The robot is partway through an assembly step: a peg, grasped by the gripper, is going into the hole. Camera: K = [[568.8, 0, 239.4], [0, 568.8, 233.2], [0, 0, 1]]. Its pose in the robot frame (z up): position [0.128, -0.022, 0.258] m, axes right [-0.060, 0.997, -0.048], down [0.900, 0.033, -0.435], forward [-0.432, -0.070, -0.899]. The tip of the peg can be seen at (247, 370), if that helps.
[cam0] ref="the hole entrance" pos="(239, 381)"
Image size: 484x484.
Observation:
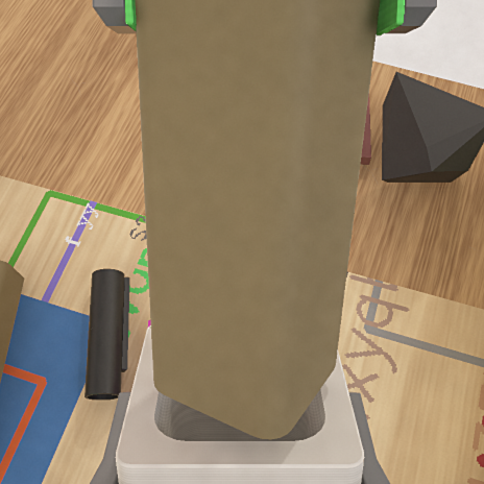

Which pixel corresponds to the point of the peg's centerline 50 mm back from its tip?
(258, 83)
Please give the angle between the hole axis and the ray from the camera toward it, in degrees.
50 degrees
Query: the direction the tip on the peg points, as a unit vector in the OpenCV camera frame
[-0.03, 0.90, 0.43]
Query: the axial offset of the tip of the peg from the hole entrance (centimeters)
0.5 cm
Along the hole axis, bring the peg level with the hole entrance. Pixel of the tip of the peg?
(247, 393)
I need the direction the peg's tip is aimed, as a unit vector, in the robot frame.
[0.63, -0.03, -0.78]
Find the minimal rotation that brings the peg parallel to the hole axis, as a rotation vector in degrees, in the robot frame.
[1, 0, 1]
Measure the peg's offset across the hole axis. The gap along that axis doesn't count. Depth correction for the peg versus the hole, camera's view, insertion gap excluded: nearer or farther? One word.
farther
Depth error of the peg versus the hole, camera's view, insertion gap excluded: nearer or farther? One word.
nearer
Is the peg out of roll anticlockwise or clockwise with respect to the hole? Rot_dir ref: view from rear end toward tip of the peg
clockwise
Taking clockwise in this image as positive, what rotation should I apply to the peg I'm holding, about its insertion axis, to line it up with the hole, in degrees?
-31°
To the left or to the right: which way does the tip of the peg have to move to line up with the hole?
left
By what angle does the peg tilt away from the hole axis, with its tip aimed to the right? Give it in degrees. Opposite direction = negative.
-1
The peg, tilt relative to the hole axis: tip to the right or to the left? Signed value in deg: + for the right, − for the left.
-1
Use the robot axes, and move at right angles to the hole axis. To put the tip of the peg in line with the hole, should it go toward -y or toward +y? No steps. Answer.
-y
